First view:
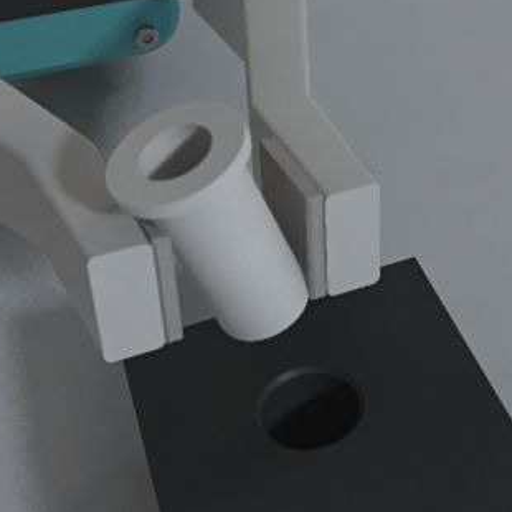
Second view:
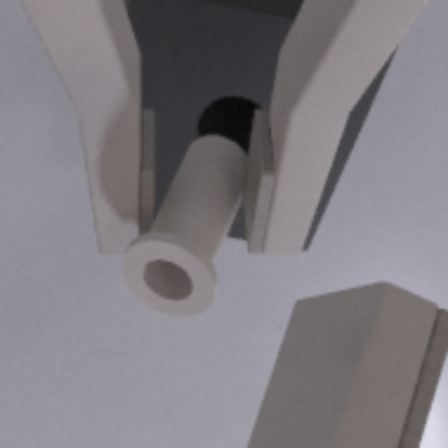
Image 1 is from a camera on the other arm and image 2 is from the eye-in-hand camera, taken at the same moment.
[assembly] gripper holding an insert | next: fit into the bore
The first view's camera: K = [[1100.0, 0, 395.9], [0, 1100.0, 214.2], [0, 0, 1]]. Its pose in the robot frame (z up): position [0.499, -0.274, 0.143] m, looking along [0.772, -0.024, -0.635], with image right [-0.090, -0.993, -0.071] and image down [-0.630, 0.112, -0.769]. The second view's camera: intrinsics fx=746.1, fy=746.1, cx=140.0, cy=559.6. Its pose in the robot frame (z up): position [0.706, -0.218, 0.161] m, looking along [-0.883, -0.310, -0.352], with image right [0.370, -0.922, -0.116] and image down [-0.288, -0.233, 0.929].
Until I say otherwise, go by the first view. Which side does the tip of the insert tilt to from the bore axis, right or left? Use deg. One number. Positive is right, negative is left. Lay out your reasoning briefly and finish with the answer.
Tip at [263, 301]
20 mm back along its center line: [204, 201]
If it were straight, that would be at [239, 185]
The difference has a component of 37.6 px left
At about 8.2 px/mm, that's 37.6 / 8.2 = 4.6 mm
Its back end leans asin(4.6 / 20) = 13° that way, so its tip points right
So: 13

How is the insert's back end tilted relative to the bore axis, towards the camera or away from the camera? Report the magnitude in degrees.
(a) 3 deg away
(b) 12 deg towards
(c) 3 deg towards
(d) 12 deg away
c

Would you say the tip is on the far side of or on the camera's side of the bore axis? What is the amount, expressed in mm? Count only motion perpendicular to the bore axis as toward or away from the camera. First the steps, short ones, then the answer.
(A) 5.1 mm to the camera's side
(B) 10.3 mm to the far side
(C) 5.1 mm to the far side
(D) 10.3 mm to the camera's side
The first view: tip at [263, 301], bore at [309, 406]
The second view: tip at [218, 167], bore at [232, 130]
Let g be the gap along the axis, d the offset away from the first view's camera, and s the offset to the right in the first view
s ≈ -3.5 mm
In the first view it looks 15.0 mm out along the axis: 0.66 g + 0.75 d + 0.01 s = 15.0
In the second view it looks 6.1 mm out along the axis: 0.63 g - 0.75 d + 0.21 s = 6.1
Solving: g = 17.0 mm, d = 5.1 mm
So: C
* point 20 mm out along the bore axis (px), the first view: [291, 305]
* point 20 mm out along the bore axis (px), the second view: [224, 205]
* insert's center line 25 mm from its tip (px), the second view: [174, 265]
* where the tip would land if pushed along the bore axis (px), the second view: [225, 103]
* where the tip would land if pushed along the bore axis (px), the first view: [280, 385]
